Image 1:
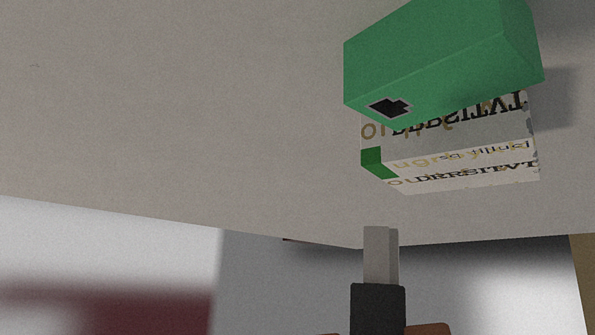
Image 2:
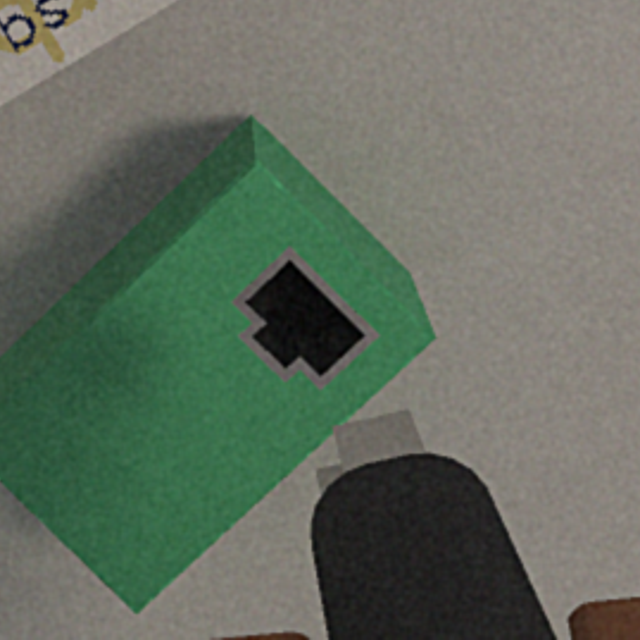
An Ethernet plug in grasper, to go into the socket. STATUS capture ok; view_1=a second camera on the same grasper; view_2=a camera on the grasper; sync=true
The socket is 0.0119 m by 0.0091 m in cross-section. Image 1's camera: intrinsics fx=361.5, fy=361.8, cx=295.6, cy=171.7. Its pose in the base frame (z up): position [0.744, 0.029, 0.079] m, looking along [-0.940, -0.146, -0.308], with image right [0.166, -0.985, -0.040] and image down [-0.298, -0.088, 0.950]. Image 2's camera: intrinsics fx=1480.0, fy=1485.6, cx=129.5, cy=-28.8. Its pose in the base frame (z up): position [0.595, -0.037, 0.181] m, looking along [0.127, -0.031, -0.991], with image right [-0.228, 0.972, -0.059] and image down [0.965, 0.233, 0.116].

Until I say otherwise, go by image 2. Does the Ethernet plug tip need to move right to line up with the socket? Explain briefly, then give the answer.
Leading end at (385, 481), socket at (305, 318)
Gap along the axis ≈ 38.2 mm
Pushed straight in, it lands at (346, 321)
Its miss has a component of 40.0 px right
Scale that way ≈ 9.15 px/mm
Offset = 40.0 / 9.15 = 4.4 mm
=> No
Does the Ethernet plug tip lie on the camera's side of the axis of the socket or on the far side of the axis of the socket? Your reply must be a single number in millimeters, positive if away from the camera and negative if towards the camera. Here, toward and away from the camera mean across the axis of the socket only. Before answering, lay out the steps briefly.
Image 2: leading end at (385, 481), socket at (305, 318)
Image 1: leading end at (378, 229), socket at (388, 108)
Let g be the gap along the axis, d the offset away from image 2's camera, and s the offset to the right in image 2
s ≈ 4.4 mm
In image 2 it looks 14.1 mm out along the axis: 0.34 g + 0.94 d - 0.04 s = 14.1
In image 1 it looks 33.3 mm out along the axis: 0.89 g - 0.46 d + 0.01 s = 33.3
Solving: g = 38.1 mm, d = 1.4 mm
=> 1.4
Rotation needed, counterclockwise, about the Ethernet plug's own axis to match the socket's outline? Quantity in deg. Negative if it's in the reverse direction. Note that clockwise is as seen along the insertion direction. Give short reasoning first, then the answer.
Across its leading end, its midline runs from (334, 493) to (437, 470)
Matched to the socket, that would run from (348, 516) to (423, 446)
So it's rolled about 31° clockwise
=> 31
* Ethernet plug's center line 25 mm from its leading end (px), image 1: (378, 324)
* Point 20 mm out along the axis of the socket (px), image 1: (391, 168)
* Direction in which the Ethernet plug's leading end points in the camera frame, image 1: [0.06, -0.95, 0.29]
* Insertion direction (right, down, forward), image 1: [0.04, -0.95, 0.31]
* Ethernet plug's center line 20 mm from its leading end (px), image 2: (424, 607)
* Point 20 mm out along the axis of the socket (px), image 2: (317, 390)
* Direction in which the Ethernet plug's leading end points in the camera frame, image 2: [0.03, -0.10, 0.99]
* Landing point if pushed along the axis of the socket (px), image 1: (374, 108)
